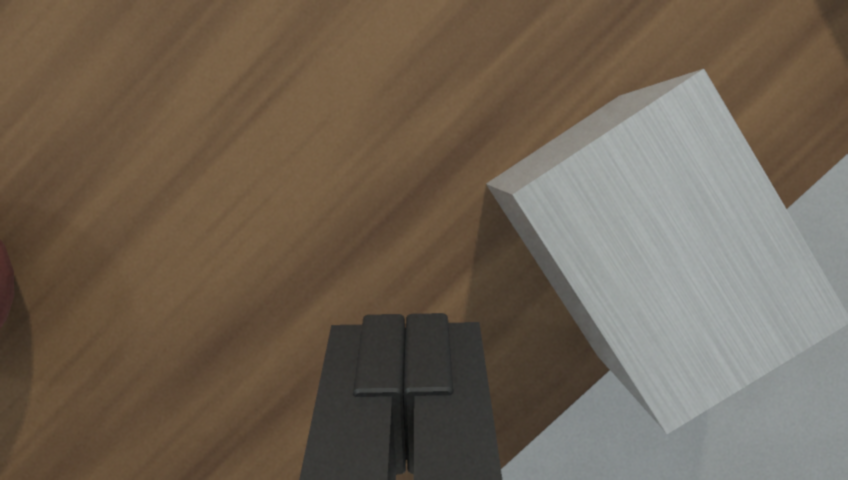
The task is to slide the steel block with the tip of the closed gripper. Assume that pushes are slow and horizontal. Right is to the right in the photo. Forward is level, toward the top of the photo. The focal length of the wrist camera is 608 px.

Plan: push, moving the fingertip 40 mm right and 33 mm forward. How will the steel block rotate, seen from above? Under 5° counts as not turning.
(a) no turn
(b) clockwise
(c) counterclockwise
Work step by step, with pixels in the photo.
The push goes from (406, 354) to (598, 197).
In the photo, it goes mostly right.
The center of mass is at (639, 241). Projected to the push's height, it's at (648, 244).
The push's line passes above the center of mass.
Pushing right, above the center of mass, turns it clockwise.
Answer: b

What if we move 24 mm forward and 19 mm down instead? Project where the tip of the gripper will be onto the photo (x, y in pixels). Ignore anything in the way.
(408, 232)

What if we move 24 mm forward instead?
(406, 240)
